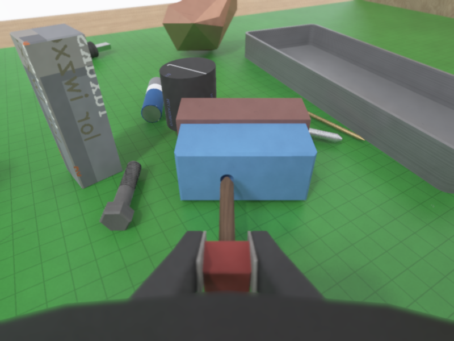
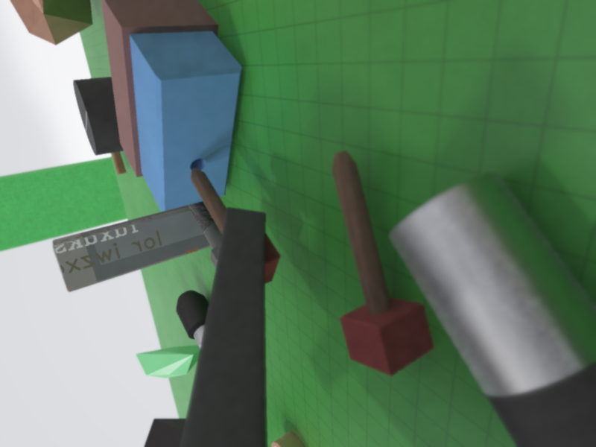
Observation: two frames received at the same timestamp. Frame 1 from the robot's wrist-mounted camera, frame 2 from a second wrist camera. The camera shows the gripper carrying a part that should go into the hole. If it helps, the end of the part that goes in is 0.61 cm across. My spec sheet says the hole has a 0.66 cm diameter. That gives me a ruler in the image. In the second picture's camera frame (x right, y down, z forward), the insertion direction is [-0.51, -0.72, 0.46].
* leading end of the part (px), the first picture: (226, 179)
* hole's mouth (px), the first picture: (227, 179)
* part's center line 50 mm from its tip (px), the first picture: (227, 278)
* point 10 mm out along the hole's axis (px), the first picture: (227, 194)
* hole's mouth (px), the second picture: (198, 165)
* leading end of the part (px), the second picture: (194, 171)
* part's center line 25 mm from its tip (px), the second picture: (221, 216)
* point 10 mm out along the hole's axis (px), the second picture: (208, 182)
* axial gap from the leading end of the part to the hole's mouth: 3 mm
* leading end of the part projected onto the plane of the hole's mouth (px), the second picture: (192, 166)
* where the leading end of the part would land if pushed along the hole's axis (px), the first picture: (226, 175)

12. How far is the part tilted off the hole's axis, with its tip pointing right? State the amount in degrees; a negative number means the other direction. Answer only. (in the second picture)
0

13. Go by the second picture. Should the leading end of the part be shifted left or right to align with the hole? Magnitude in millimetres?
right, 2 mm

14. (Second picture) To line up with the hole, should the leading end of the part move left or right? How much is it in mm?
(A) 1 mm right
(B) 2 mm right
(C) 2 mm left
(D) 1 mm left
B

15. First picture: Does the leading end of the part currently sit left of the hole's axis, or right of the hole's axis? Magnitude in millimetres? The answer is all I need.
0 mm
